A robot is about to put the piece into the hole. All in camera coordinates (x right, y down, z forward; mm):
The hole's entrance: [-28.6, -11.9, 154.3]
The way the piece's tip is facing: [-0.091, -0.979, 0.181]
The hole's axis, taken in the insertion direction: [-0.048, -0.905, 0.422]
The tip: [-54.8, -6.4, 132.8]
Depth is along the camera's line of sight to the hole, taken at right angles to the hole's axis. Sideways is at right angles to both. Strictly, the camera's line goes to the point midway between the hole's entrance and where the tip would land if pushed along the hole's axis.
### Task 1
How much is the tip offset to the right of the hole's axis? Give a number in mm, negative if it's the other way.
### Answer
-31

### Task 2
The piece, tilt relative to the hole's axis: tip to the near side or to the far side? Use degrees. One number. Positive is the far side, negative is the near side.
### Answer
-13

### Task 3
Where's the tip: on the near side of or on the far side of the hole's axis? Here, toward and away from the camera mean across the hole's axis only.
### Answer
near side

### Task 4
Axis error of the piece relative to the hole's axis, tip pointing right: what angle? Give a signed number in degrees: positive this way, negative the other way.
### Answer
-7
